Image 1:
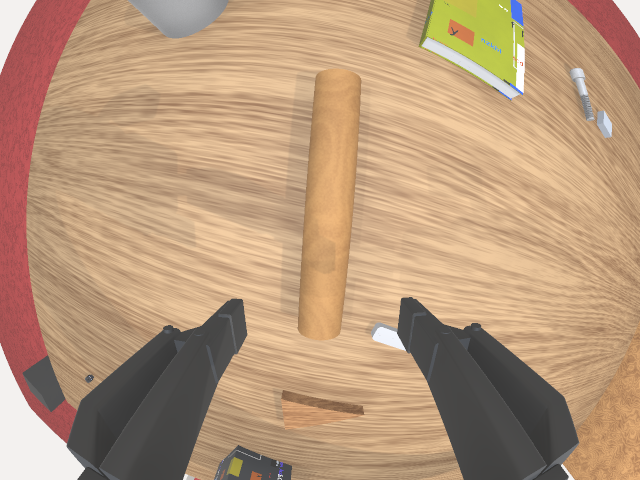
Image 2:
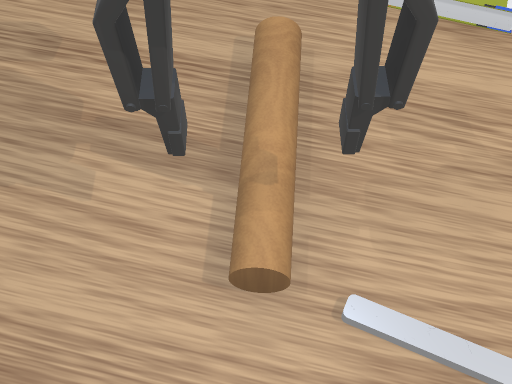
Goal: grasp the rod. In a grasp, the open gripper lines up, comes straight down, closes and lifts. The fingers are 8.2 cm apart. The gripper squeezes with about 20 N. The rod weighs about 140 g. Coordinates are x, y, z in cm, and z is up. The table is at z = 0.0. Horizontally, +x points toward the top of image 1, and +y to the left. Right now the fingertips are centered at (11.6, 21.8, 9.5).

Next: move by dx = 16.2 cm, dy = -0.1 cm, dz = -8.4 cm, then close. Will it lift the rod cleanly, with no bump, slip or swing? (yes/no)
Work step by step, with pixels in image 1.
Open fingertips: (275, 85) and (371, 85)
Their height above the table: 1.0 cm
Way in: clear.
The fingers overlap it by 2.7 cm from their tips.
Width at the pads: 3.6 cm
Once gripped, the pads press on it head-on.
Weight: about 140 g
Center of mass: (329, 205), 10.4 cm horizontally from the middle of where it's gripped
The pads can hold that.
Answer: yes

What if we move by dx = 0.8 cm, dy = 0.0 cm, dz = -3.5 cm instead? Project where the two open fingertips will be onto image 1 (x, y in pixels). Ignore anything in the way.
(259, 282) and (384, 281)

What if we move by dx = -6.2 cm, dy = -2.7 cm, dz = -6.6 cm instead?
(305, 347) and (398, 343)

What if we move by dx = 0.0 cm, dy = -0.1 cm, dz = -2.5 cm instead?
(258, 300) and (389, 299)

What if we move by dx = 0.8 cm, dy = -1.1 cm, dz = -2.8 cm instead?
(274, 287) and (404, 285)

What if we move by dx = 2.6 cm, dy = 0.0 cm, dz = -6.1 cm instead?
(266, 248) and (377, 247)

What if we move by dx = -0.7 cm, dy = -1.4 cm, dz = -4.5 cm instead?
(283, 298) and (398, 295)

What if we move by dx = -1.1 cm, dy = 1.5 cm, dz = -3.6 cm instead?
(241, 307) and (360, 308)

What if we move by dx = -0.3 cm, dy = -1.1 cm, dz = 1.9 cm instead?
(258, 342) and (430, 336)
